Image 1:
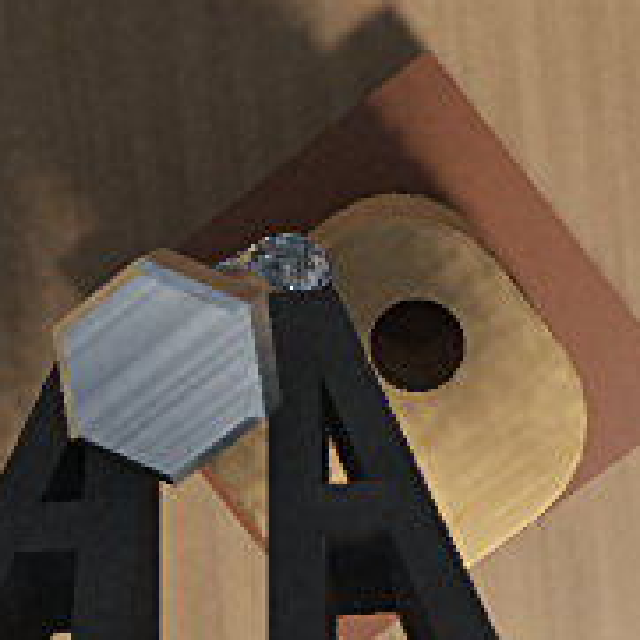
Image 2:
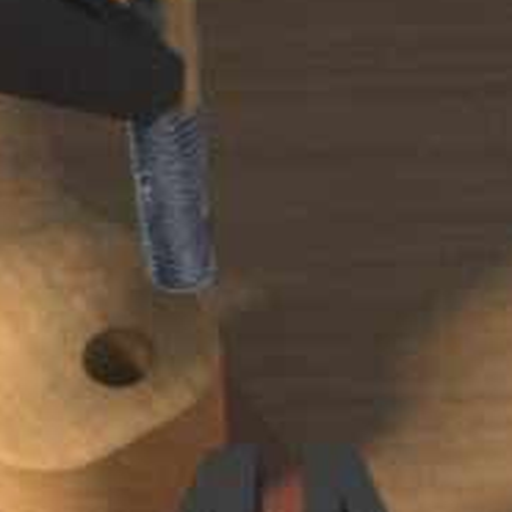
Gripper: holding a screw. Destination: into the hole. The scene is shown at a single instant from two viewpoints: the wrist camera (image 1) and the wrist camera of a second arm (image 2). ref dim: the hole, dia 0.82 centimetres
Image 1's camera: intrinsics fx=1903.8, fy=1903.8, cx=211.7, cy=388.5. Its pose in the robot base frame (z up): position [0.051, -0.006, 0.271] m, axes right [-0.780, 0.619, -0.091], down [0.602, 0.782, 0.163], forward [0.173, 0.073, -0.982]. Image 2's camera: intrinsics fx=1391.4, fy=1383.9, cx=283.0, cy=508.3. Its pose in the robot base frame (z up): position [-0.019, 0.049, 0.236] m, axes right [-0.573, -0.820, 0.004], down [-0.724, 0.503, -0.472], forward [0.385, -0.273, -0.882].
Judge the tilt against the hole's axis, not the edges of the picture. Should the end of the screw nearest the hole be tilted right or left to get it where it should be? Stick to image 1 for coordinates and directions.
left
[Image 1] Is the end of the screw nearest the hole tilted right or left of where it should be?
right
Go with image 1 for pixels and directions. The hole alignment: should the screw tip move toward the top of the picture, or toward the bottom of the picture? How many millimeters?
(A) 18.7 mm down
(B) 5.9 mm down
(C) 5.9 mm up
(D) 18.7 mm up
B
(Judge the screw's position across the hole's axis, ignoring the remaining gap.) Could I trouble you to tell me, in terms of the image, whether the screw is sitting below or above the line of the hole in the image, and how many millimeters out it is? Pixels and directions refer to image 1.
Above, 5.9 mm
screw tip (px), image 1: (288, 278)
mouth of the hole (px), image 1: (416, 345)
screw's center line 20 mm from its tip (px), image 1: (243, 311)
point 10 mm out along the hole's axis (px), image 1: (418, 363)
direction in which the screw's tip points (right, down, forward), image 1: [0.21, -0.18, 0.96]
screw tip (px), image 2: (180, 270)
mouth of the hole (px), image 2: (118, 356)
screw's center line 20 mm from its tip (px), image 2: (166, 129)
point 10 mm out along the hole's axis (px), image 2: (109, 302)
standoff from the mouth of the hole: 1.8 mm
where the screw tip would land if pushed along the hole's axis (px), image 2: (181, 280)
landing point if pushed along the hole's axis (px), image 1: (289, 276)
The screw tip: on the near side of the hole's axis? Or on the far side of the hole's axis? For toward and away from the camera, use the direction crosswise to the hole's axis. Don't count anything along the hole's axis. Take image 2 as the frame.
far side
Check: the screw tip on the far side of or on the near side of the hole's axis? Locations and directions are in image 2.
far side
